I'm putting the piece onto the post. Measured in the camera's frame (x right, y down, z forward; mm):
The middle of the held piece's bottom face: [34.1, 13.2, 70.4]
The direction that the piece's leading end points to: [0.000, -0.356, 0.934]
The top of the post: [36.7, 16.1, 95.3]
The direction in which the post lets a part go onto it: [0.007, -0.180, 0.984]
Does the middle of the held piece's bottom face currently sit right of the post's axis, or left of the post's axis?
left
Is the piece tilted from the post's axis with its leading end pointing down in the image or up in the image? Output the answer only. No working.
up
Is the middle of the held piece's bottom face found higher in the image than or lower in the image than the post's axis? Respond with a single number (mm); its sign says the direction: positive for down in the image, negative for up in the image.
-7
